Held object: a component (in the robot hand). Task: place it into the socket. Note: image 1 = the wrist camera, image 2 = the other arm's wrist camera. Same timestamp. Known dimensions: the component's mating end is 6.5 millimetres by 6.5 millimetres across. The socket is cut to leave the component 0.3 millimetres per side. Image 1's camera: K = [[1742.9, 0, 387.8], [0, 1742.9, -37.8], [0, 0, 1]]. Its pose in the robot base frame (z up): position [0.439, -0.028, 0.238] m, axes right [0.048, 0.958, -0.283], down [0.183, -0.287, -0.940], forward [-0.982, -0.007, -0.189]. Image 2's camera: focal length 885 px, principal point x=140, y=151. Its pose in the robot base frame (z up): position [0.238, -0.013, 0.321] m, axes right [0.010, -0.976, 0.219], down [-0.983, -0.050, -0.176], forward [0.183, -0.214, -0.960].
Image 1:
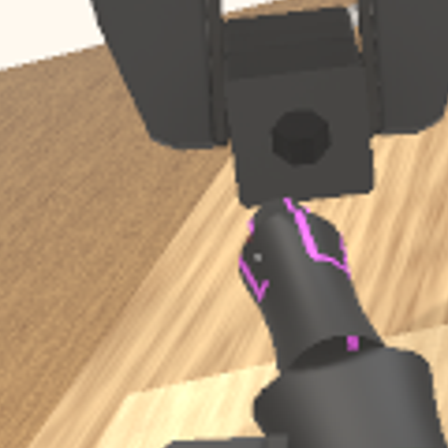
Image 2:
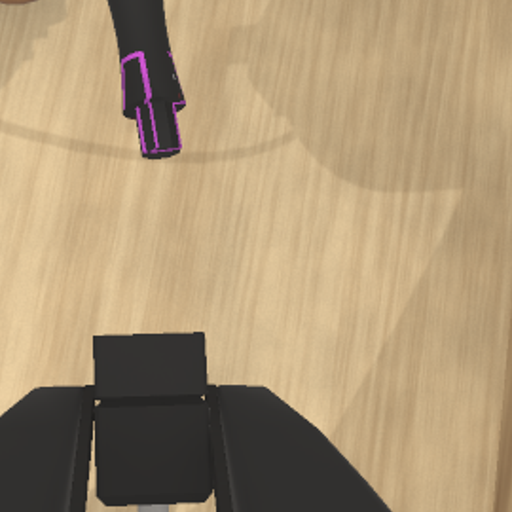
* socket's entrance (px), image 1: x=301, y=137
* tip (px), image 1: x=280, y=226
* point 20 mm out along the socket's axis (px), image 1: x=310, y=208
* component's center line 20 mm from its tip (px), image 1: x=314, y=317
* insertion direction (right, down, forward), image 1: [-0.10, -0.29, 0.95]
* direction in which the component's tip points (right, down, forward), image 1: [-0.22, -0.29, 0.93]
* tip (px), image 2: x=162, y=153
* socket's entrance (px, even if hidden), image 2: x=147, y=339
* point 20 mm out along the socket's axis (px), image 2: x=142, y=216
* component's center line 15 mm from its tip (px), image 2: x=147, y=70
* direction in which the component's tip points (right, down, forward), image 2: [0.15, 0.94, -0.30]
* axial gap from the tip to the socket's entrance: 30 mm
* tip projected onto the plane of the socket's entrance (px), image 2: x=170, y=336
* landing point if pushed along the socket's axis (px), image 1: x=270, y=117
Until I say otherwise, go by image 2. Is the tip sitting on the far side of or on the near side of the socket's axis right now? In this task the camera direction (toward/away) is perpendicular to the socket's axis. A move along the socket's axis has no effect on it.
near side
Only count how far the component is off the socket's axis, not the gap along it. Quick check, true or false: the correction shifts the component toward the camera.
False
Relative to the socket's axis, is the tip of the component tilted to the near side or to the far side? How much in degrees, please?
0 deg
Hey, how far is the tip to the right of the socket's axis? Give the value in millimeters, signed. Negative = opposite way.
+4
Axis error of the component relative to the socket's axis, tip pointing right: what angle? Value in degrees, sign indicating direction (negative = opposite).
+7
